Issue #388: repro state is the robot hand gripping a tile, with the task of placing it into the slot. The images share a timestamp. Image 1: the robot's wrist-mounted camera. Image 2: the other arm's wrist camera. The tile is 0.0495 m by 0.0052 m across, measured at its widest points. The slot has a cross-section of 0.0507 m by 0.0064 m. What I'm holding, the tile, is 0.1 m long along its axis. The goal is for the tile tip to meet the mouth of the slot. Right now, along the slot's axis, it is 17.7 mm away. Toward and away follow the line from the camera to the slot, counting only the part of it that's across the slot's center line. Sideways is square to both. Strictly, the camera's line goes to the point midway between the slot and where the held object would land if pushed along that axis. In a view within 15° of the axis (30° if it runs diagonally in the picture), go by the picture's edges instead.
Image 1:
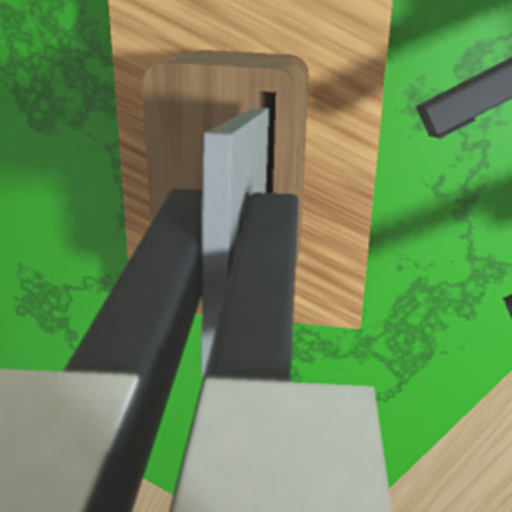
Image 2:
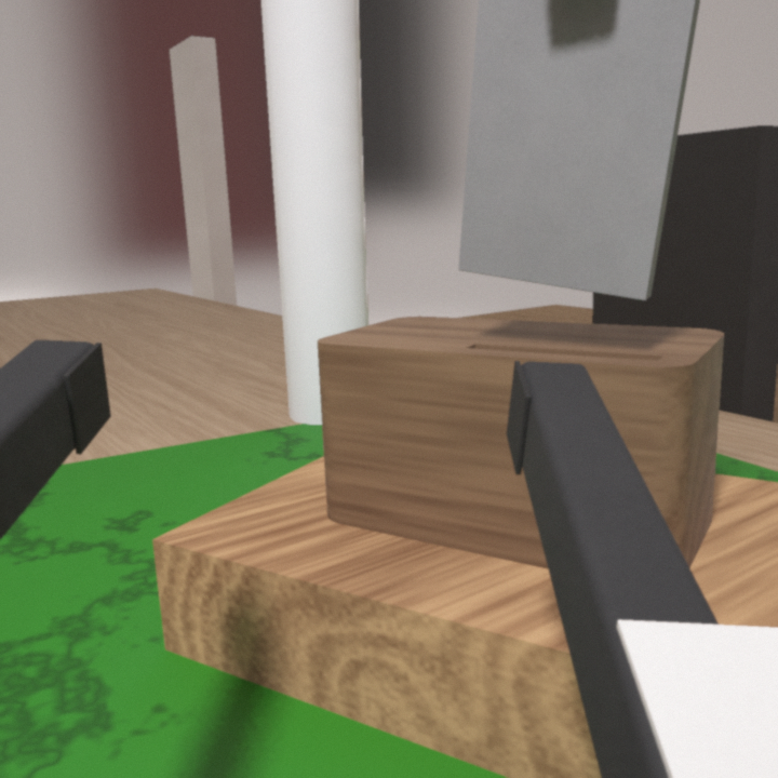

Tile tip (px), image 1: [258, 176]
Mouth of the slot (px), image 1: [266, 156]
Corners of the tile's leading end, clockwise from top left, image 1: [253, 107], [268, 108], [263, 242], [249, 241]
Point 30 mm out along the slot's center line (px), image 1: [253, 179]
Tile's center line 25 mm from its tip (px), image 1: [252, 189]
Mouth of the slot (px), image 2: [559, 351]
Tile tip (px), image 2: [549, 283]
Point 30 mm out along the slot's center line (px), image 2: [560, 233]
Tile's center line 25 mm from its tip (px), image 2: [561, 182]
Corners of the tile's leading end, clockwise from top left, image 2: [458, 270], [466, 267], [650, 296], [645, 301]
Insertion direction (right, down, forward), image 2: [0.04, 0.97, 0.23]
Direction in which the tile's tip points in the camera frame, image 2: [-0.04, 0.93, 0.36]
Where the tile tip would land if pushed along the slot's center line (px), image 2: [549, 351]
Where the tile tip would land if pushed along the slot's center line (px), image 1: [266, 163]
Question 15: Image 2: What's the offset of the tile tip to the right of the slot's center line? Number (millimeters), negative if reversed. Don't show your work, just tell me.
-3
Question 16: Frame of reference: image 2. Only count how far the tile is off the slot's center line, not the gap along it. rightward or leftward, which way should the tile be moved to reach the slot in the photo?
rightward
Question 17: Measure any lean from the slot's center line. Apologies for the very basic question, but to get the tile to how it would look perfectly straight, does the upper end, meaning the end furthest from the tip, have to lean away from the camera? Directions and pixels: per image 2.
Yes
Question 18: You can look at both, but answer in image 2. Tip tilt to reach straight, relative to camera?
7° toward the camera.
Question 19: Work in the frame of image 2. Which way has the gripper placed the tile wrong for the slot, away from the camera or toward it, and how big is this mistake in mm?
Away from the camera, 1 mm.
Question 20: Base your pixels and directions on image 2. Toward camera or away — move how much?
1 mm toward the camera.
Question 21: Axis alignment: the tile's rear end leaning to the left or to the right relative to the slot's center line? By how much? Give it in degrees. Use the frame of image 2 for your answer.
6 deg right
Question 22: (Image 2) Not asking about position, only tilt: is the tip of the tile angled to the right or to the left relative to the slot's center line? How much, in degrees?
6 deg left
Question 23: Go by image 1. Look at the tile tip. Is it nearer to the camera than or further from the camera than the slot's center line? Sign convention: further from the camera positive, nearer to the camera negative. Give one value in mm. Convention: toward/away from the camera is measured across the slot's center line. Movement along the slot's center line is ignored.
2
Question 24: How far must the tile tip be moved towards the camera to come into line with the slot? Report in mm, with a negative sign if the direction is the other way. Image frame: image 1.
2
